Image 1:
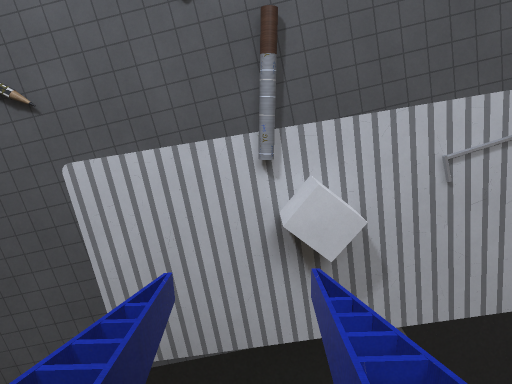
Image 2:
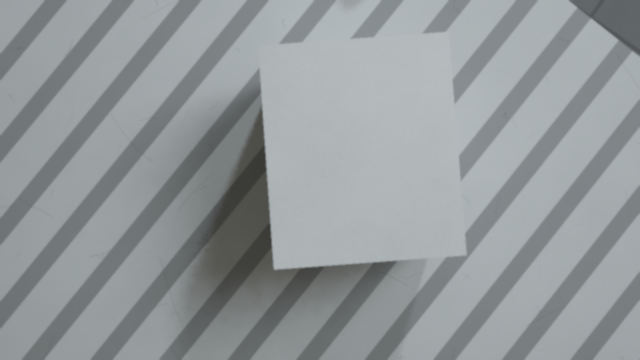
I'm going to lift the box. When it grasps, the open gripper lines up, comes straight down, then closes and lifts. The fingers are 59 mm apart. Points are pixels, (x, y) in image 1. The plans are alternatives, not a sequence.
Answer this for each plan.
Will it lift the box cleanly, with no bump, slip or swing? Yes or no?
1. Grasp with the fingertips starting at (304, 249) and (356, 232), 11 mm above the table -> No
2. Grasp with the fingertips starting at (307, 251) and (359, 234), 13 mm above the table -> No
